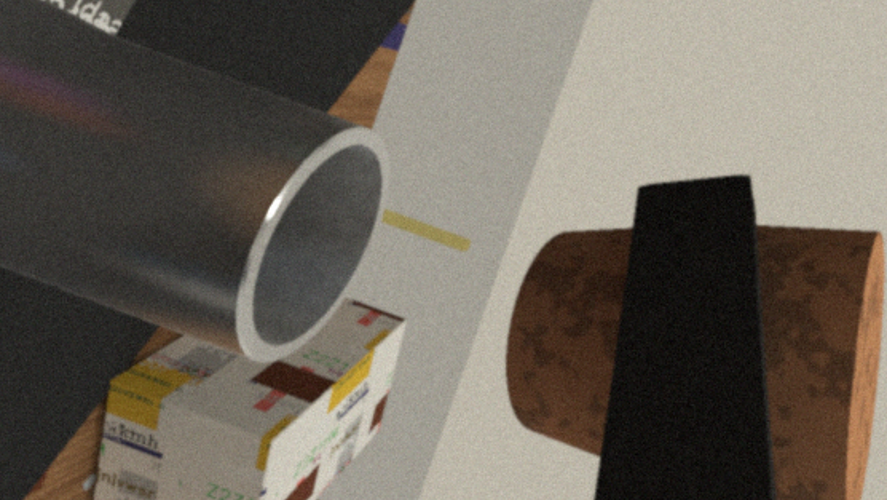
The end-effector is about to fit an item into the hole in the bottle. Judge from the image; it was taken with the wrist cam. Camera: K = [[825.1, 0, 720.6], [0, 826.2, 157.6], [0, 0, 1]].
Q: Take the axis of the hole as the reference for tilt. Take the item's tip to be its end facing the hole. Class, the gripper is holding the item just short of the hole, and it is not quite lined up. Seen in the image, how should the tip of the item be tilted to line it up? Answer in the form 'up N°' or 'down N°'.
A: up 10°
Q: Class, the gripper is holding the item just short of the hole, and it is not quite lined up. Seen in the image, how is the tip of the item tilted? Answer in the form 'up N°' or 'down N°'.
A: down 10°
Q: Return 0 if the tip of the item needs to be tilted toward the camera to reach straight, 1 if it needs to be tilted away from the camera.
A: 0
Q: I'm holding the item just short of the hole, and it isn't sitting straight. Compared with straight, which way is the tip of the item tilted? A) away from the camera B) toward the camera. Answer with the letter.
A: A
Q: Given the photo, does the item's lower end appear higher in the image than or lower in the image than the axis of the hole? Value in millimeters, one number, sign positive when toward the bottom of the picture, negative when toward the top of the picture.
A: 0.0
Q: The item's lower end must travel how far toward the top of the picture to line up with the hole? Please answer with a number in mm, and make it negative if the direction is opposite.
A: 0.0
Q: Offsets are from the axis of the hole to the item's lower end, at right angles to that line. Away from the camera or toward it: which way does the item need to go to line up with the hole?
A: away
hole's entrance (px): (324, 243)
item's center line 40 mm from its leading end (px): (854, 373)
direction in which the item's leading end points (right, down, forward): [-0.96, -0.08, 0.28]
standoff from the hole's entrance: 42.4 mm
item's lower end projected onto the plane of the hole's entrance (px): (266, 222)
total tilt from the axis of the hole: 21°
